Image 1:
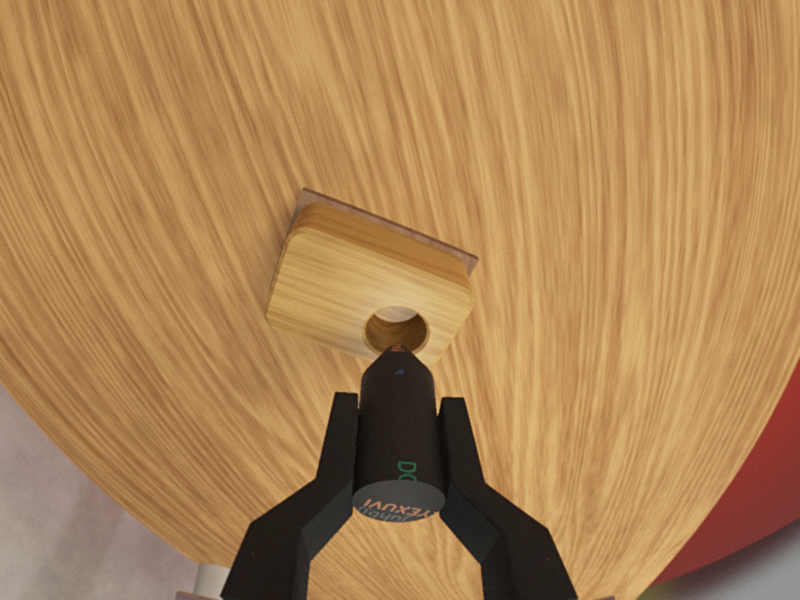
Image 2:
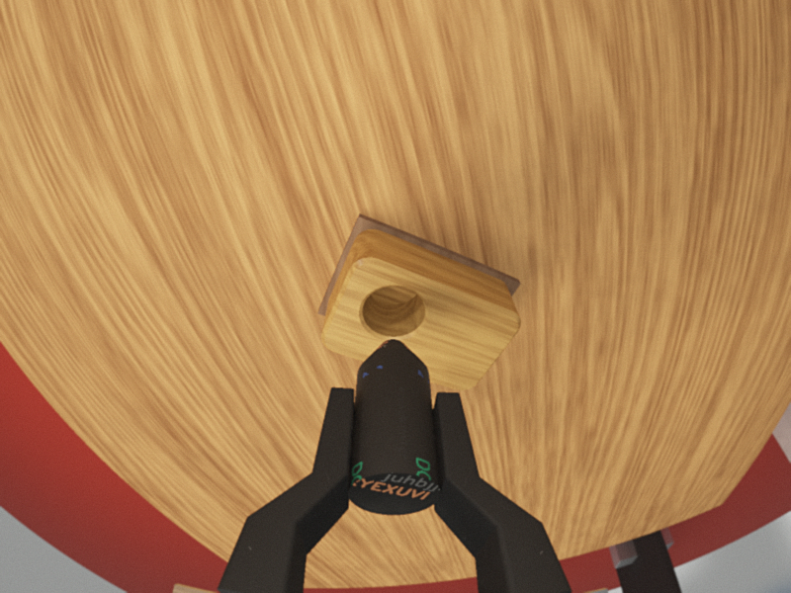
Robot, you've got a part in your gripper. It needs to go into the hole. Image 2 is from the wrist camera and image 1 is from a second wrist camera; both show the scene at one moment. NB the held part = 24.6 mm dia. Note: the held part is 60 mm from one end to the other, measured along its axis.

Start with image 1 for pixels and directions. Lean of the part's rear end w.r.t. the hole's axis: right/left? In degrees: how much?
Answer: 0 degrees

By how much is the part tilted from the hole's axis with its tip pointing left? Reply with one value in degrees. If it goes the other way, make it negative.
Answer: 0

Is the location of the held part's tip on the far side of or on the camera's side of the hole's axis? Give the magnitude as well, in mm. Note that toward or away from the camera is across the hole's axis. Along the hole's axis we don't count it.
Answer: Camera's side, 3.6 mm
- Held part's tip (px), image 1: (397, 354)
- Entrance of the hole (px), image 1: (396, 333)
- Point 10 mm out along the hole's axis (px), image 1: (396, 350)
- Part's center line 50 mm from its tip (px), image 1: (398, 472)
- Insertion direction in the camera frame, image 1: [-0.01, -0.57, 0.82]
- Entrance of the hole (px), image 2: (393, 314)
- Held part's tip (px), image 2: (392, 349)
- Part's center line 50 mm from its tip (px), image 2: (394, 465)
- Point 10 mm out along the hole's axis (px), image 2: (394, 330)
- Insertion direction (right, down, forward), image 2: [-0.01, -0.57, 0.82]
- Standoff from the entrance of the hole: 16.5 mm
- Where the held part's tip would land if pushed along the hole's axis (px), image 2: (392, 321)
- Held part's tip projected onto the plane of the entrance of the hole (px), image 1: (397, 326)

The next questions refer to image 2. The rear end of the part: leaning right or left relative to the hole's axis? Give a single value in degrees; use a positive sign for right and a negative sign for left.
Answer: 0

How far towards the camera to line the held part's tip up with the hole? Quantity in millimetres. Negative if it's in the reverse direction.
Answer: 3.6

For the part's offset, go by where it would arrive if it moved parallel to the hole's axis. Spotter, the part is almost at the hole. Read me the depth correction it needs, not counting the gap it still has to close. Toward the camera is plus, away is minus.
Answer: +3.6 mm
